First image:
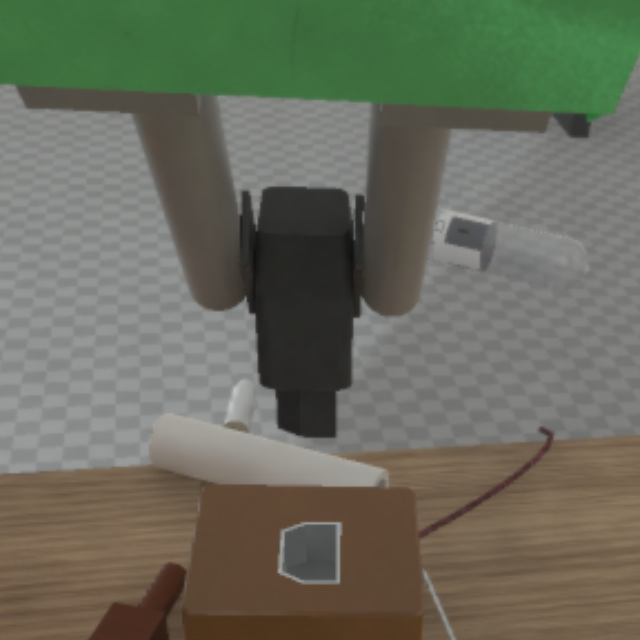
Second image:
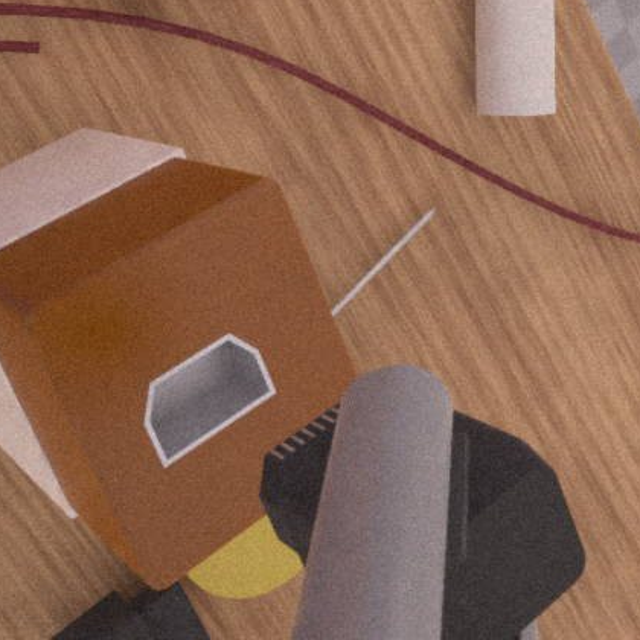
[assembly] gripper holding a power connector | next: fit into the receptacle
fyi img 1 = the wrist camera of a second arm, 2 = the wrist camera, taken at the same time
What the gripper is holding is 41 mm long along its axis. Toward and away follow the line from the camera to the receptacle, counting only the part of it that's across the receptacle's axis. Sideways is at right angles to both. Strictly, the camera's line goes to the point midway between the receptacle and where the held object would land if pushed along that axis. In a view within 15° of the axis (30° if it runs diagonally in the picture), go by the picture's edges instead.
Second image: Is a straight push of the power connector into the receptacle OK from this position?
Yes. It's lined up and straight, so guide it straight in.
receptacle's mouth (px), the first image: (310,551)
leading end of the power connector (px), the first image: (307,410)
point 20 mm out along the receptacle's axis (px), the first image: (309,480)
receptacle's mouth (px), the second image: (206,393)
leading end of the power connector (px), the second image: (320,460)
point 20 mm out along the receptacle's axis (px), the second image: (262,427)
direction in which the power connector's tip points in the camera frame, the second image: [-0.57, -0.02, 0.82]
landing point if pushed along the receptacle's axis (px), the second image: (206,393)
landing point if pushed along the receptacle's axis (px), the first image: (310,551)
